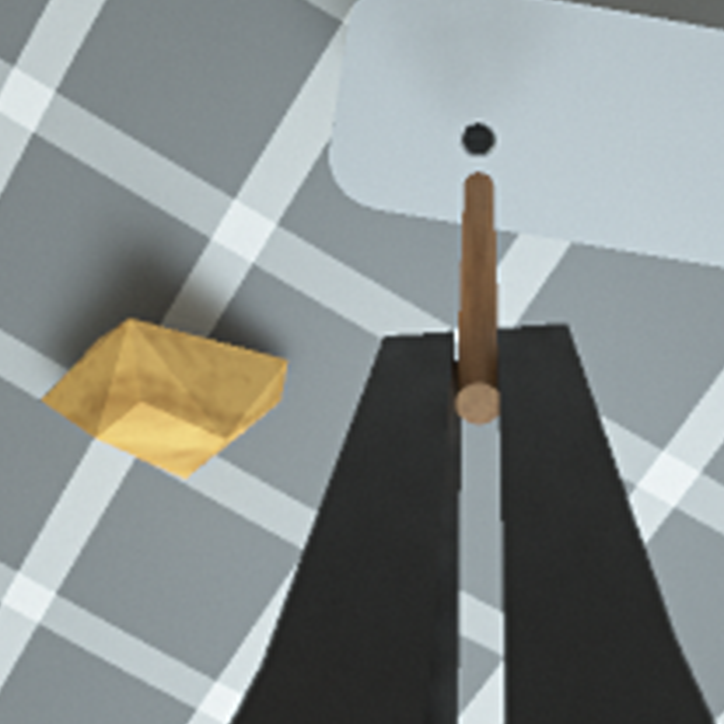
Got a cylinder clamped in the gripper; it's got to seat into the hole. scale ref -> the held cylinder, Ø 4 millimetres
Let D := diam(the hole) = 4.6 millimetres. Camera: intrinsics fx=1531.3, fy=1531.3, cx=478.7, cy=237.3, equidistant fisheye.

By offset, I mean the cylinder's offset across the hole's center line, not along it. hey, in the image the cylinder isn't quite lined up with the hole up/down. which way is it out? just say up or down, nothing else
down

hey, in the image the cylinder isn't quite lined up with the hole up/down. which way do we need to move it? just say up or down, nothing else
up
